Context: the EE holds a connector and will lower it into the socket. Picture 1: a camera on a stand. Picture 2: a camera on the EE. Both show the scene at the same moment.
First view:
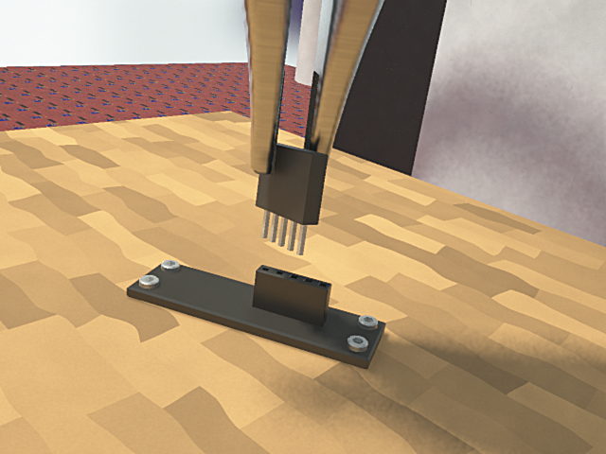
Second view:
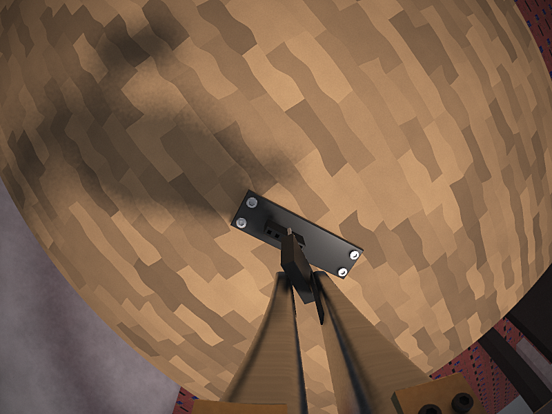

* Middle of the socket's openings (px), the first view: [293, 276]
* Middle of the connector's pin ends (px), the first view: [281, 245]
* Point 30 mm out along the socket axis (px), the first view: [305, 191]
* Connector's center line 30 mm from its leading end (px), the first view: [293, 152]
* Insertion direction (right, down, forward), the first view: [-0.12, 0.91, 0.39]
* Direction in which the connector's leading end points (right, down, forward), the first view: [-0.14, 0.97, 0.20]
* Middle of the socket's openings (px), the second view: [284, 240]
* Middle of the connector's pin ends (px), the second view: [297, 244]
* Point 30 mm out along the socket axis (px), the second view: [287, 264]
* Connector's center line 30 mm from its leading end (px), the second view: [299, 282]
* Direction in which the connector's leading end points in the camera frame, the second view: [0.05, -0.44, 0.90]
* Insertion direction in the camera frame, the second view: [0.00, -0.27, 0.96]
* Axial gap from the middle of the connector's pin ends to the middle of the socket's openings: 12 mm
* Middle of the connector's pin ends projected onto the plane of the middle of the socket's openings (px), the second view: [295, 235]
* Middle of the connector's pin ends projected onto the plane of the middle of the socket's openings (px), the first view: [276, 279]
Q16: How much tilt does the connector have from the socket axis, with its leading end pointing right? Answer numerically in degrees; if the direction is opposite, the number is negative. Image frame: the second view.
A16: 4
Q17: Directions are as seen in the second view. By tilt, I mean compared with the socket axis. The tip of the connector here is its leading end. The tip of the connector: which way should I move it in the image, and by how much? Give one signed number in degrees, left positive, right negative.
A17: 4°
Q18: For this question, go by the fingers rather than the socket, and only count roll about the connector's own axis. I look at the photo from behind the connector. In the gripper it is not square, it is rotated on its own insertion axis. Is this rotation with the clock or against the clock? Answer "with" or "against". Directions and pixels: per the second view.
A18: against
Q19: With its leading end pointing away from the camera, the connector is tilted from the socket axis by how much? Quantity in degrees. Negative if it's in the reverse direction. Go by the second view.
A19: -10
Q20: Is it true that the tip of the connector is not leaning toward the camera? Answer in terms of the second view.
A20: No
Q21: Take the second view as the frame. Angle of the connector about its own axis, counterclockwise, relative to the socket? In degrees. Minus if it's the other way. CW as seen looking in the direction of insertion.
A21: -36
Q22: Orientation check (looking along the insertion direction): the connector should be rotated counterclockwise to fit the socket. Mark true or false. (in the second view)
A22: True
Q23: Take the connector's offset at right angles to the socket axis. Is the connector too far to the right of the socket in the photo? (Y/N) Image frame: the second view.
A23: Y
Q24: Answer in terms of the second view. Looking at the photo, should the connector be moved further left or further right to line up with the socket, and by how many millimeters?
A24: Further left, 6 mm
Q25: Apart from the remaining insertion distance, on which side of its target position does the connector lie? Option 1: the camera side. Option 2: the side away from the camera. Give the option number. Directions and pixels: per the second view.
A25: 1
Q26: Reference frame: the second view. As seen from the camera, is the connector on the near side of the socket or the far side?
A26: near
